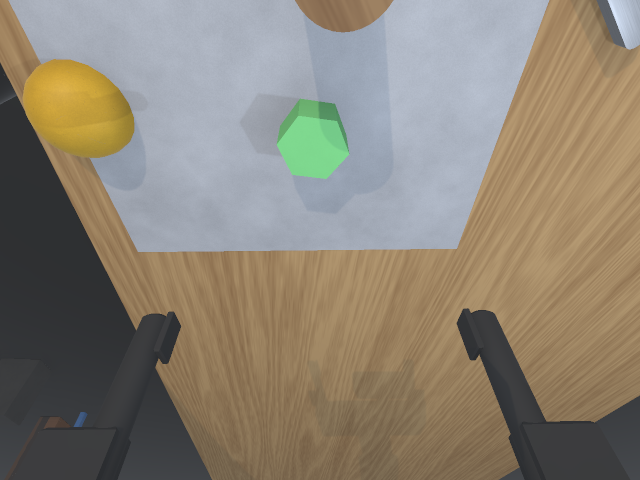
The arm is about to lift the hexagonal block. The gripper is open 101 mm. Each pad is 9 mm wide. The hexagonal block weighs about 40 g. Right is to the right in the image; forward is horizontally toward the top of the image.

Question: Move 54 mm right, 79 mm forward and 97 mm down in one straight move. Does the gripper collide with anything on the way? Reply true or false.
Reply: true

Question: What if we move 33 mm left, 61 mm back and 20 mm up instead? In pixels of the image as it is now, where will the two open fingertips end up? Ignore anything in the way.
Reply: (128, 440) and (360, 437)

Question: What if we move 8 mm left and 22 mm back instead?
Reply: (174, 350) and (425, 347)
